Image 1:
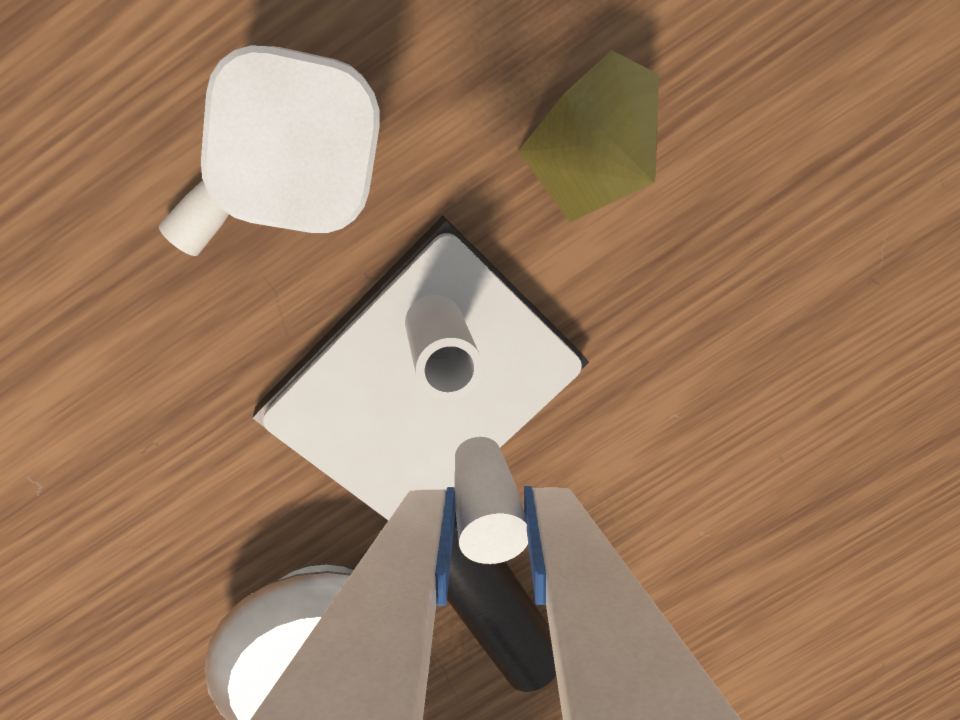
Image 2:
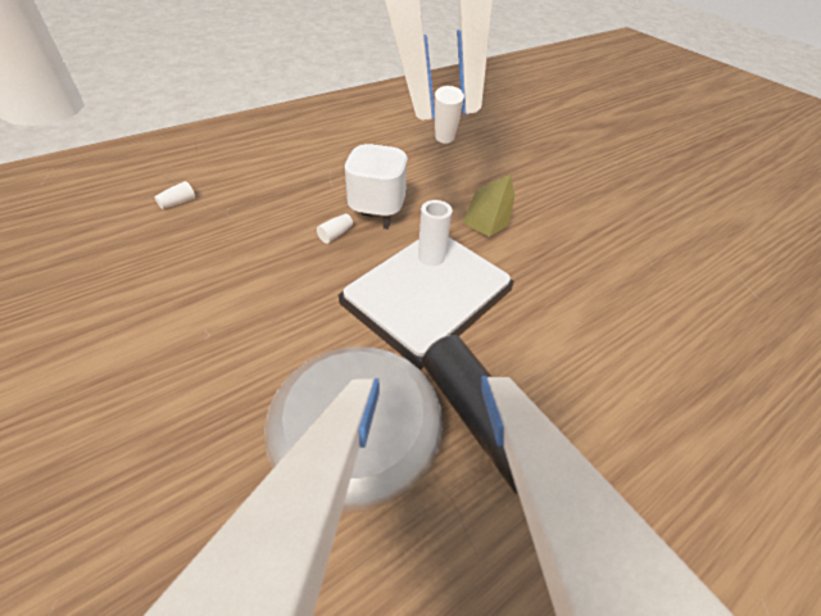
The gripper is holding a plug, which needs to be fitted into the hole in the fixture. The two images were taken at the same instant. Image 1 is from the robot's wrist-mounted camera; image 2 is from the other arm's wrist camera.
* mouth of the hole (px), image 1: (449, 369)
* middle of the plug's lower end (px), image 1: (477, 454)
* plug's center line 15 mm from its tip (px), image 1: (488, 506)
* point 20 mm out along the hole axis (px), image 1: (460, 402)
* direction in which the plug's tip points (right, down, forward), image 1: [-0.12, -0.56, 0.82]
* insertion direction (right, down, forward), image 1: [-0.15, -0.38, 0.91]
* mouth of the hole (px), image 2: (436, 209)
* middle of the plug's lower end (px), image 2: (444, 136)
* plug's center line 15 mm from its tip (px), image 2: (447, 110)
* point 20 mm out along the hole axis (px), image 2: (440, 179)
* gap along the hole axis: 45 mm
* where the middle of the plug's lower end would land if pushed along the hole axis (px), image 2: (436, 209)
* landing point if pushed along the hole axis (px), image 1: (449, 369)
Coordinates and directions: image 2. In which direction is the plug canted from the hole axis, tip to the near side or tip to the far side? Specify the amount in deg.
far side, 11.7°
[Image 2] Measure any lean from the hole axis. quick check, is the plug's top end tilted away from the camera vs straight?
no
